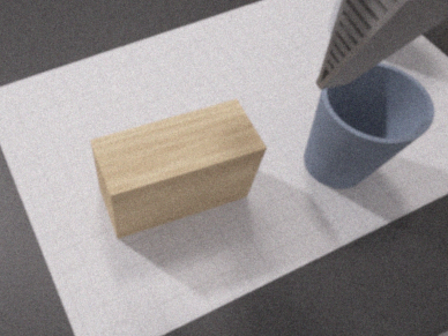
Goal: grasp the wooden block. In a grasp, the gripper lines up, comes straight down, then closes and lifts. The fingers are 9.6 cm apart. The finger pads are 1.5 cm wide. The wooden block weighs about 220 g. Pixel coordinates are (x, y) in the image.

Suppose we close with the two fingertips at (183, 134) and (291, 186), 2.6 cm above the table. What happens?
It slips out as the fingers close.
